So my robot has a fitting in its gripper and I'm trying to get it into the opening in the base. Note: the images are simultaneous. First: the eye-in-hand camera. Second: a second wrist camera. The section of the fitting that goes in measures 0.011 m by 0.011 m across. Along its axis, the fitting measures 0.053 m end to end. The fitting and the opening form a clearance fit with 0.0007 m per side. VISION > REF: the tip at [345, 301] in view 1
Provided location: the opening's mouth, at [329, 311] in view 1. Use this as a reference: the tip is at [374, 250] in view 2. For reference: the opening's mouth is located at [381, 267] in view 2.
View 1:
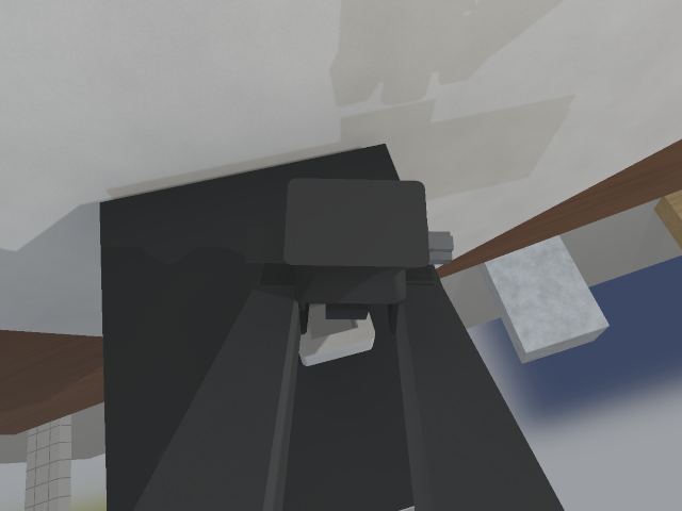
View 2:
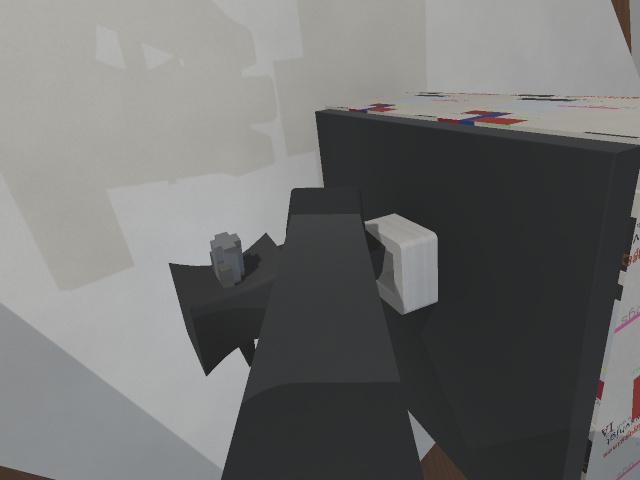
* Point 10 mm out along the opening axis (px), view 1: [328, 298]
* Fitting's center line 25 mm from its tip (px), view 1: [349, 273]
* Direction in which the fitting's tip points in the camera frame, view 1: [-0.03, 0.35, 0.93]
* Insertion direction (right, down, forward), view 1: [0.00, 0.45, 0.89]
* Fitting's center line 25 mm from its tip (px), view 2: [295, 280]
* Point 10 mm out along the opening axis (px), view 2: [350, 277]
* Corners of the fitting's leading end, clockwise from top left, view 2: [366, 229], [385, 246], [382, 272], [363, 254]
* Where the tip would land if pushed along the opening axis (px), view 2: [378, 249]
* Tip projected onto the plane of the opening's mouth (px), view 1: [345, 303]

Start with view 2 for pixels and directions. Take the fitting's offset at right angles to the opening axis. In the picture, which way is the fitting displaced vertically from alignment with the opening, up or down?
Up

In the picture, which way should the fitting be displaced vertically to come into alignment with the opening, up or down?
Down

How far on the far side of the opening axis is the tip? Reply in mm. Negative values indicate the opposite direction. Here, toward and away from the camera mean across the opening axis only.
-1.7

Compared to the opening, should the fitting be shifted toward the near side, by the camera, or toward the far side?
Toward the far side, 1.7 mm.

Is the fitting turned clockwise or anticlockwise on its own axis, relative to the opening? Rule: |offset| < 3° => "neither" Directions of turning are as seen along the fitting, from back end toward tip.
Clockwise

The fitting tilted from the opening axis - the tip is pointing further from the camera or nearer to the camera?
Further

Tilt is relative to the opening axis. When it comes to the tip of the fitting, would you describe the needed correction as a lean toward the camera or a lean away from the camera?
Toward

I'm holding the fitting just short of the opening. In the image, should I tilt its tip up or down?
Down

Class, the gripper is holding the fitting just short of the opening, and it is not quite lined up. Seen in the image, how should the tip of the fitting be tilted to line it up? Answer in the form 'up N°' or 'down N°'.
down 3°

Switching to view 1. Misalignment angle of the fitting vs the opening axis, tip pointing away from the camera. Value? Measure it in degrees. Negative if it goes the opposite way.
6

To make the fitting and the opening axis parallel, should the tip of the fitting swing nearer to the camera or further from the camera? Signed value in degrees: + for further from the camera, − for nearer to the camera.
-6
